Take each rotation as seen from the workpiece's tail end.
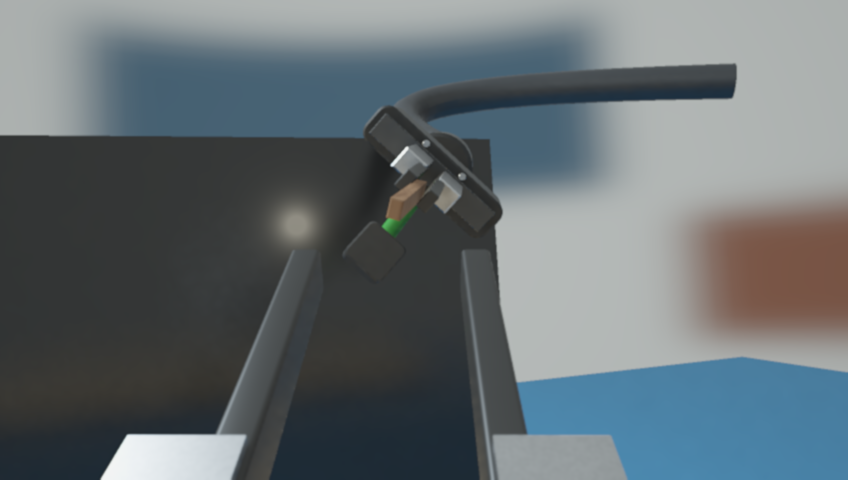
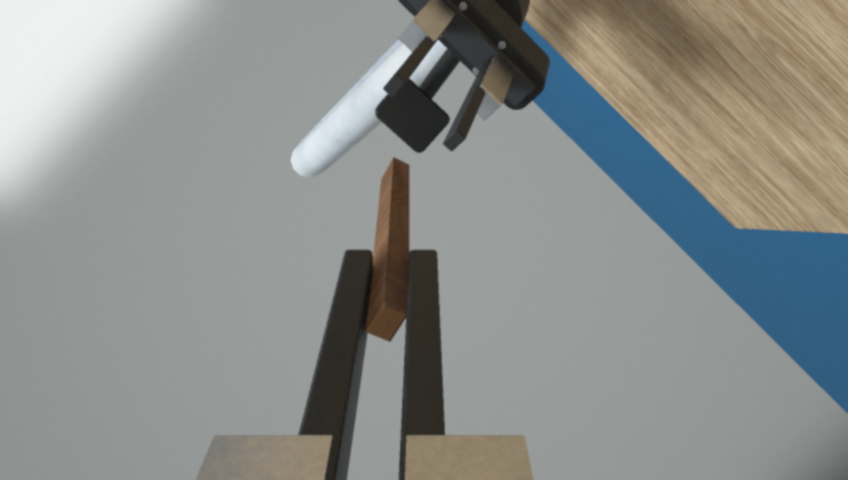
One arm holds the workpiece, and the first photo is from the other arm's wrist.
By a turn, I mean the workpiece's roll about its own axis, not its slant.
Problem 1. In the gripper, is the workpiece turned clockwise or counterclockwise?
Clockwise
